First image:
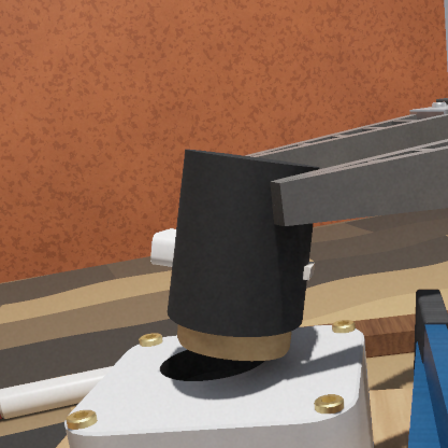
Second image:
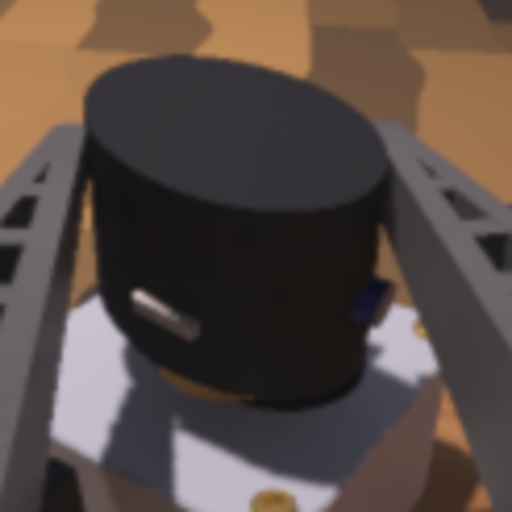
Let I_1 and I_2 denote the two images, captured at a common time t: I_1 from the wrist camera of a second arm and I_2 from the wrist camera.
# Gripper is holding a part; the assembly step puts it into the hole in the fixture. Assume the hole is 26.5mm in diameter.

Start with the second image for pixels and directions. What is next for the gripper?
Tilt the part's back end 14° to the far side, pivoting on its tip. Move the part 9 mm right and 2 mm to the far side. Then guide it straight in.
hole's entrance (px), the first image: (214, 360)
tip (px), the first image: (233, 346)
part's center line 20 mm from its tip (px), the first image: (242, 261)
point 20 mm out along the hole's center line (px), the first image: (202, 281)
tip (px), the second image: (228, 340)
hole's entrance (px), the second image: (284, 361)
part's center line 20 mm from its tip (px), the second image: (228, 252)
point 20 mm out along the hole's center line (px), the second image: (291, 258)
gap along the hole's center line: 6 mm
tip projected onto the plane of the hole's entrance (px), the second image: (227, 368)
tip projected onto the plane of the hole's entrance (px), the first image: (236, 368)

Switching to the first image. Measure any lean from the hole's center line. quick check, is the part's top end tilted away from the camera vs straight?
yes

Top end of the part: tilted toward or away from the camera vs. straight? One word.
away
